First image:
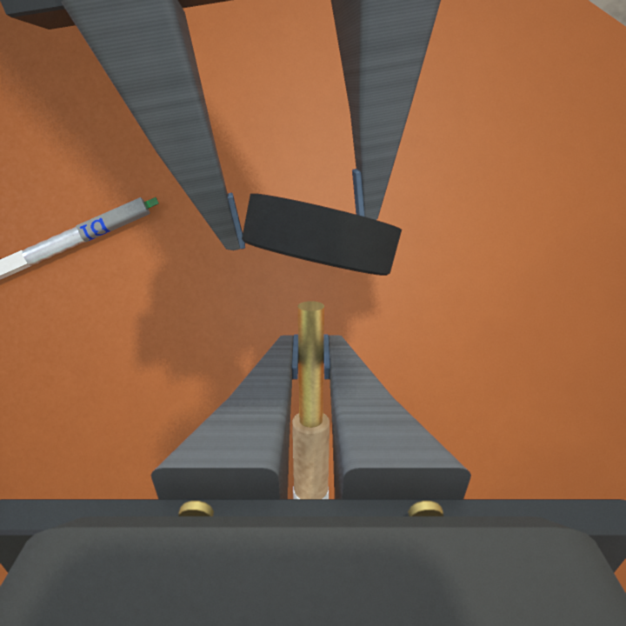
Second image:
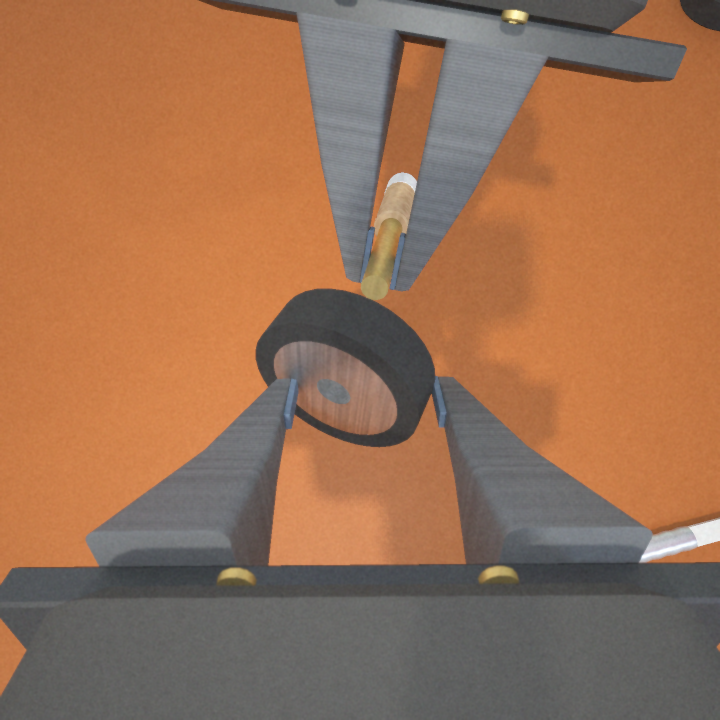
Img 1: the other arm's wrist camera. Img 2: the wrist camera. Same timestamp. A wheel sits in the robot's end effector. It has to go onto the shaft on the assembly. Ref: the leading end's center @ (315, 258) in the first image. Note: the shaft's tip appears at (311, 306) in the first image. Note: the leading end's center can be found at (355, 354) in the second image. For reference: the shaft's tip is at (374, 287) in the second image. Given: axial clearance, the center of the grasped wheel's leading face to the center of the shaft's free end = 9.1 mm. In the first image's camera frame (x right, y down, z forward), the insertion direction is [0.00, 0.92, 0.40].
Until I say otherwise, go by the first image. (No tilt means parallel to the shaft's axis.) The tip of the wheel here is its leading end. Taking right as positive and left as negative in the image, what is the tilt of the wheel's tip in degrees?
-12.9°

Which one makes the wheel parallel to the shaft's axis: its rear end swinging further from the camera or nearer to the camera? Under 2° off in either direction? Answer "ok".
Nearer

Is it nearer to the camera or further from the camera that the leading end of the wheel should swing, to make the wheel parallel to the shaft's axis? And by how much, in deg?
Further, 11.8°

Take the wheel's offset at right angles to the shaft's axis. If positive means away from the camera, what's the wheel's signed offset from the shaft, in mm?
+15.8 mm

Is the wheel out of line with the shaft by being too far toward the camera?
No
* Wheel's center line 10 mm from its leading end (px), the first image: (323, 224)
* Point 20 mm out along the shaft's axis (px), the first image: (311, 232)
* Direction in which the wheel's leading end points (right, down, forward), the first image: [-0.22, 0.95, 0.20]
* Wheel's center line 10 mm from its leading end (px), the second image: (339, 381)
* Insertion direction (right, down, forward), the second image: [0.17, -0.63, 0.76]
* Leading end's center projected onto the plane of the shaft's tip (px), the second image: (361, 335)
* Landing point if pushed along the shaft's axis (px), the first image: (315, 287)
